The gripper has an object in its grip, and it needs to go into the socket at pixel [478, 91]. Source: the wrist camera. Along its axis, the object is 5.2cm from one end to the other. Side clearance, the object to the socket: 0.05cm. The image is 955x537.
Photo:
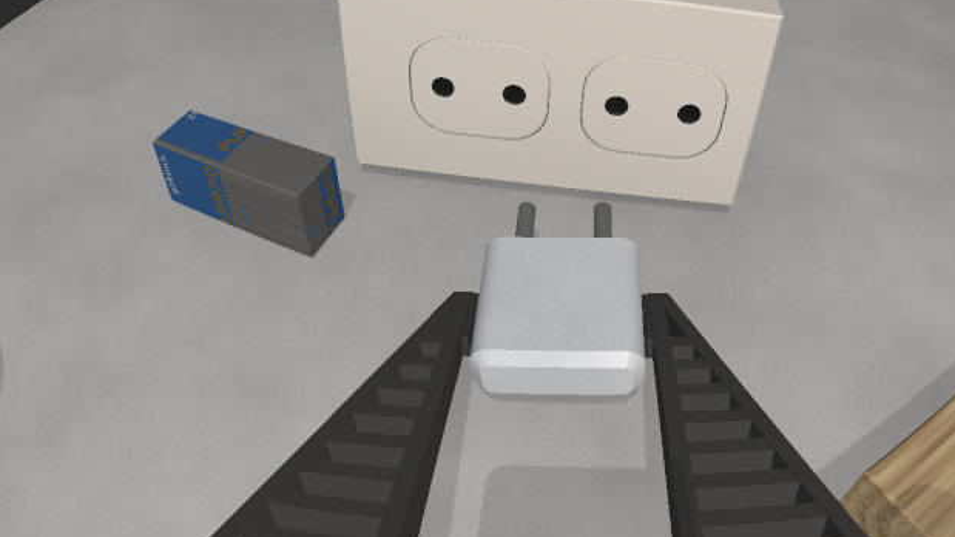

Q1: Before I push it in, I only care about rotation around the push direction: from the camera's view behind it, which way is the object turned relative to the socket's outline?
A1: Counterclockwise
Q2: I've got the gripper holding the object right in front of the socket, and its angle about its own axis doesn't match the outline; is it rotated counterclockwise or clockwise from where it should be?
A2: It's rotated 5° counterclockwise from where it should be.
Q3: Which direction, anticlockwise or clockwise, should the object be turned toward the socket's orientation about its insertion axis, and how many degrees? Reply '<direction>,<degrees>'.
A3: clockwise,5
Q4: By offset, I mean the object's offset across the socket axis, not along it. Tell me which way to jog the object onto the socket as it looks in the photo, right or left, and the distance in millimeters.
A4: Left, 28.4 millimeters
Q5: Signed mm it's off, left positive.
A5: -28.4 mm
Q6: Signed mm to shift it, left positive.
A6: 28.4 mm
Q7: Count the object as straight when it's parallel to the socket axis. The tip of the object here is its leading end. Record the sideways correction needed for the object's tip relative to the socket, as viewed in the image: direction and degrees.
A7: Right, 3°
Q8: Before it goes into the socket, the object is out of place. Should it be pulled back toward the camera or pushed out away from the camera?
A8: Pulled back
